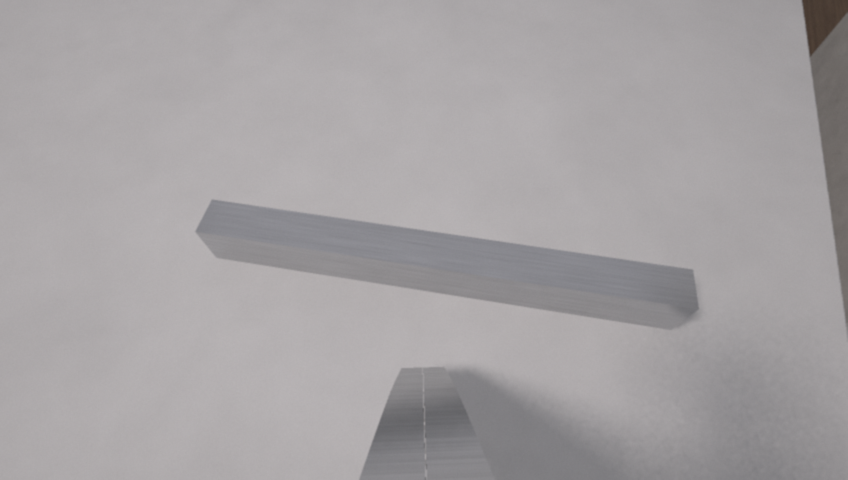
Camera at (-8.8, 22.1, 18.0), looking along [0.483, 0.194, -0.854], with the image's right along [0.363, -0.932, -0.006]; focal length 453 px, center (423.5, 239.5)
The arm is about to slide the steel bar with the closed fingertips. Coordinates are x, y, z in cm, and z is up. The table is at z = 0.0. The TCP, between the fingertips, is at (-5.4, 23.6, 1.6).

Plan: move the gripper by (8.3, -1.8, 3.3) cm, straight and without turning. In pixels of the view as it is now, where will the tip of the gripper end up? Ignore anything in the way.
(549, 173)

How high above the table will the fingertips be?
4.9 cm

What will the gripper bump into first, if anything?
Nothing

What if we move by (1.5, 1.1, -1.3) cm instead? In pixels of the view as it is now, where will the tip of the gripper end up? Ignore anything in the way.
(412, 352)

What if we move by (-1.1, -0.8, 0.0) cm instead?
(434, 429)
